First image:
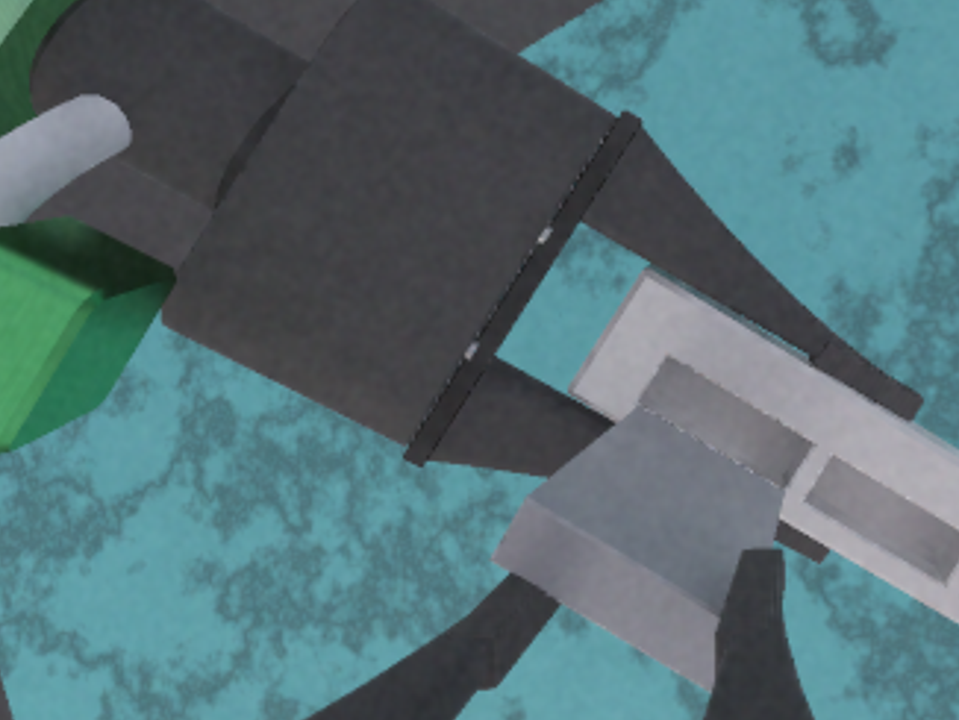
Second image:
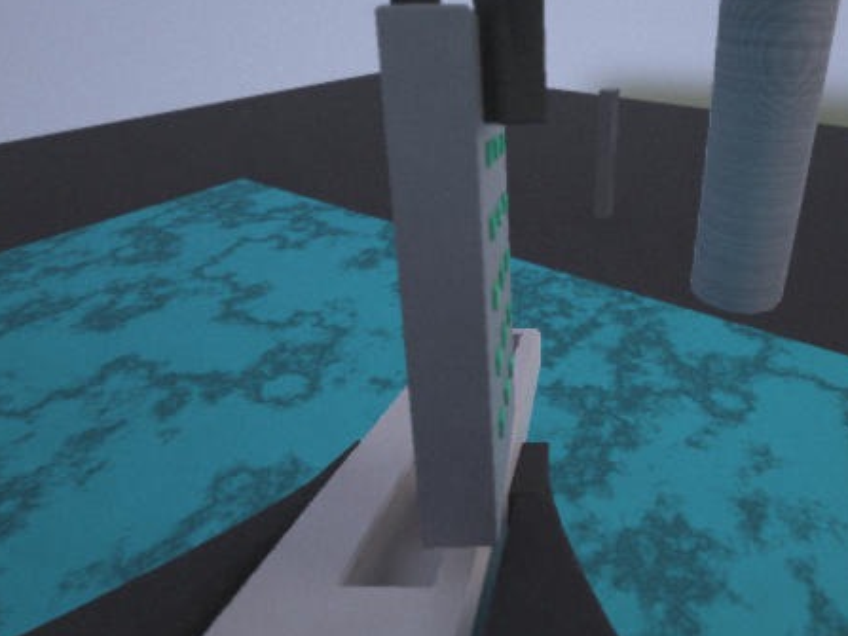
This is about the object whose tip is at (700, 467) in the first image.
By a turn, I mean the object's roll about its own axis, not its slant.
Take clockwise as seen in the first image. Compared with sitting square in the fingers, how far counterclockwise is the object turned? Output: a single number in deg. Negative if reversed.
-31.6
